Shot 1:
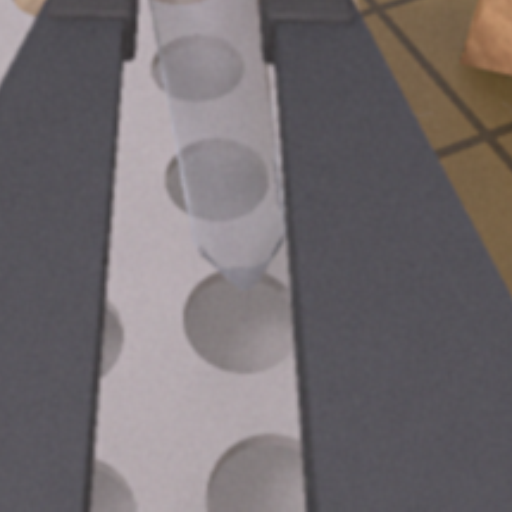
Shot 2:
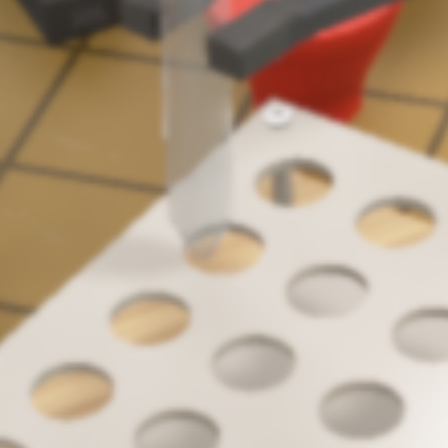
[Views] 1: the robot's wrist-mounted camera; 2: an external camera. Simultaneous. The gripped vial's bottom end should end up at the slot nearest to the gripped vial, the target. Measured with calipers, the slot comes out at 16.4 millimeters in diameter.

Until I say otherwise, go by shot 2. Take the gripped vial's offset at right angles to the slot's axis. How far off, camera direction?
3.0 mm too close to the camera.
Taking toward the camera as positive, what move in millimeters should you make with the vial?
-3.0 mm
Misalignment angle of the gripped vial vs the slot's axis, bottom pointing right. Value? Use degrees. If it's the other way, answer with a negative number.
-2
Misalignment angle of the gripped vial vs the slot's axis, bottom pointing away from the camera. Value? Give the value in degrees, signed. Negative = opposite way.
5
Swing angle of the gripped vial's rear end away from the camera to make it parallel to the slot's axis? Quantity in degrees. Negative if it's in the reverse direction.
5
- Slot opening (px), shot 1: (241, 318)
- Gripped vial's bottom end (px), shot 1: (246, 281)
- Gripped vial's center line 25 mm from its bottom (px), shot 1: (228, 161)
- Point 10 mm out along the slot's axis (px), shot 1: (241, 275)
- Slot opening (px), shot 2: (223, 248)
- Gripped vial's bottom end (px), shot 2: (202, 255)
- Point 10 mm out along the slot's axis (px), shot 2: (220, 209)
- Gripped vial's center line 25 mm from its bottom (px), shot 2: (200, 162)
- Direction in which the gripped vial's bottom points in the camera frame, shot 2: [0.04, 0.69, 0.73]
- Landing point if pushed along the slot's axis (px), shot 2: (203, 259)
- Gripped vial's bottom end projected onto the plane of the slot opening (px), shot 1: (246, 286)
